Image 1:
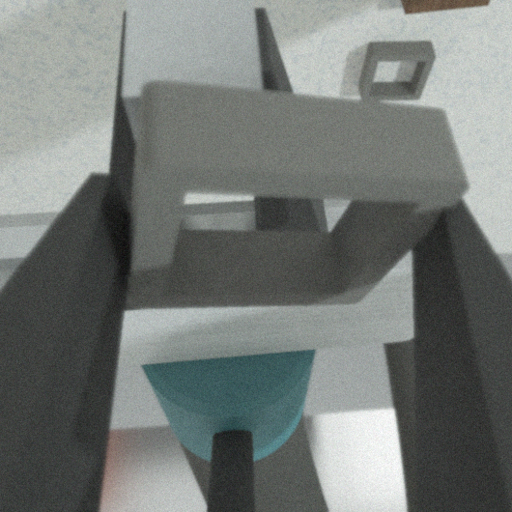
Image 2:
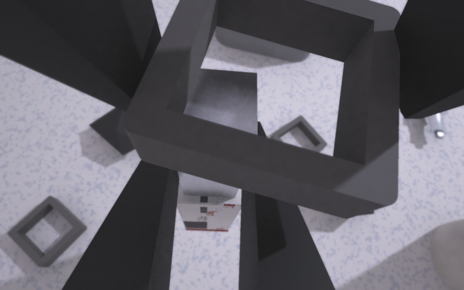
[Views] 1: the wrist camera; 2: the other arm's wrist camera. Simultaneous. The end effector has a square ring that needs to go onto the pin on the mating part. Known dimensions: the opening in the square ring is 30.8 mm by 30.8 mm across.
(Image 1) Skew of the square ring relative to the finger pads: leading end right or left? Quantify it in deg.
9 degrees left
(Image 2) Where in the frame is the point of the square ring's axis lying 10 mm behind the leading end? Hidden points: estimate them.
(279, 68)
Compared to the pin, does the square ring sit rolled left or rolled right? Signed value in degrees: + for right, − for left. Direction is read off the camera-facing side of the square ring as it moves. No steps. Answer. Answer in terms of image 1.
13
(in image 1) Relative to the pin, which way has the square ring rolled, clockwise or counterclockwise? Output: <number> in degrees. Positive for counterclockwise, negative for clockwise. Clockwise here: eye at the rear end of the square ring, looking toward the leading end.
-13
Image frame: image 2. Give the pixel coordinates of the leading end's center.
(267, 98)
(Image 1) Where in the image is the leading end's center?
(270, 182)
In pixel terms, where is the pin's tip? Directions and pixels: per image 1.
(199, 137)
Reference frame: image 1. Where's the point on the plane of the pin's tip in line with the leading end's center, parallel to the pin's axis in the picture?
(266, 143)
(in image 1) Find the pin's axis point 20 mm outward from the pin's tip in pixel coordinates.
(203, 250)
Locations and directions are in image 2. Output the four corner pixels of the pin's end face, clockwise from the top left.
(178, 66), (257, 72), (257, 144), (168, 139)
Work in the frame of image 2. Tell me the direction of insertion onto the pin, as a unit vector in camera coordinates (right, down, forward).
[-0.09, 0.40, 0.91]
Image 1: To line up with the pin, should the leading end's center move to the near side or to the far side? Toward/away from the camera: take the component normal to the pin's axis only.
Near side
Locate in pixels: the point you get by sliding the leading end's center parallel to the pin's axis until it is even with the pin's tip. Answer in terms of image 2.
(260, 116)
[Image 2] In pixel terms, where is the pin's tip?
(215, 103)
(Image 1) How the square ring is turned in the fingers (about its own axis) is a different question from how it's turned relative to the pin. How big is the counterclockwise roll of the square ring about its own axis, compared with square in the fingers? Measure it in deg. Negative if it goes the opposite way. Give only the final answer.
-13
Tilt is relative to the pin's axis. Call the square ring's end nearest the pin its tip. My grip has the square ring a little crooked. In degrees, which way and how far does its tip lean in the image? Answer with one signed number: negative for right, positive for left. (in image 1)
2°
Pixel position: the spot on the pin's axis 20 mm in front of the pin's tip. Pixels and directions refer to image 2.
(220, 42)
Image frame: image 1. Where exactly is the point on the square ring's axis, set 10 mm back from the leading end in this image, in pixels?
(278, 239)
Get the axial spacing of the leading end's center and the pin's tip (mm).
7.7
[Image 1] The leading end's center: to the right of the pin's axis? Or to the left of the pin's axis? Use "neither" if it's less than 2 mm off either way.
Right
